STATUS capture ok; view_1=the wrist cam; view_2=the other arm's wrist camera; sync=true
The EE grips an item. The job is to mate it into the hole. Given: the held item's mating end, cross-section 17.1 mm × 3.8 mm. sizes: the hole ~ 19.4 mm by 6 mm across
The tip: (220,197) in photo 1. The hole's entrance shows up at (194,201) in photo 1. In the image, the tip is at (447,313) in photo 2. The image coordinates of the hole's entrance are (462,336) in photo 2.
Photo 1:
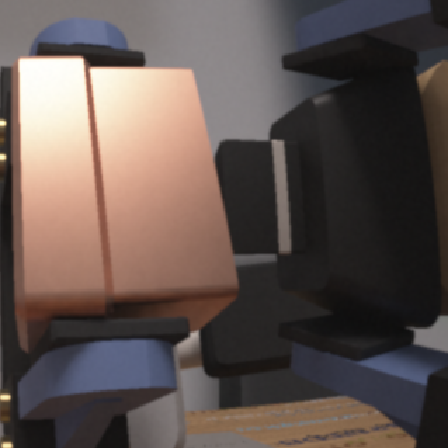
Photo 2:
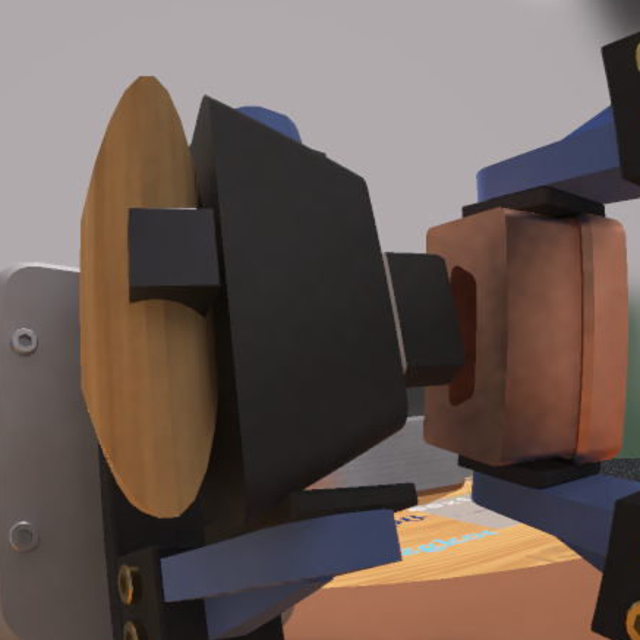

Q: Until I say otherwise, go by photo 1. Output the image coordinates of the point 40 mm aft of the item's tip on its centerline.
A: (425,199)
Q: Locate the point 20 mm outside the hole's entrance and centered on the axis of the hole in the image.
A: (321,197)
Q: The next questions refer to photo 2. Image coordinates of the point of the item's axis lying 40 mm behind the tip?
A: (108,320)
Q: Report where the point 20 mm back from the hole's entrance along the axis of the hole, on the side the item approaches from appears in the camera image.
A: (327,333)
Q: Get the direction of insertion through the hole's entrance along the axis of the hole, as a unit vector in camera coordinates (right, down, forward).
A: [0.98, 0.01, 0.21]
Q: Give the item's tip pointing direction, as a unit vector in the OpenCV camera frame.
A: [0.98, -0.03, 0.21]
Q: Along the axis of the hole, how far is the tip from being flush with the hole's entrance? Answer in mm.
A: 5.8 mm
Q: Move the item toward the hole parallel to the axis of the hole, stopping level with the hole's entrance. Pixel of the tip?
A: (484,314)
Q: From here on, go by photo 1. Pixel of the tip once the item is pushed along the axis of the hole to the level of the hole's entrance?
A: (183,198)
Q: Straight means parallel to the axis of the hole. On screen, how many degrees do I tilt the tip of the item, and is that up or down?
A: 2°, down
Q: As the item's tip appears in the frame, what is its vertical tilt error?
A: Tip tilted up
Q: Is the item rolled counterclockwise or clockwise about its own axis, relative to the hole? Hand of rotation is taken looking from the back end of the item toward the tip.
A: counterclockwise
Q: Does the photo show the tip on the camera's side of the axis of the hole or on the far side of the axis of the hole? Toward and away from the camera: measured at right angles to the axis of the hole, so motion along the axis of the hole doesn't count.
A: far side
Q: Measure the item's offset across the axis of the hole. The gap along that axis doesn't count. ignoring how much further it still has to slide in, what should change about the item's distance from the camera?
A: make it closer
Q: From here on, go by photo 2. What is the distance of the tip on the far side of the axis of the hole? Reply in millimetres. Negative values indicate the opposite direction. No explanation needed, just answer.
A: -4.6
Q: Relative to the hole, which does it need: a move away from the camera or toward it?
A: away
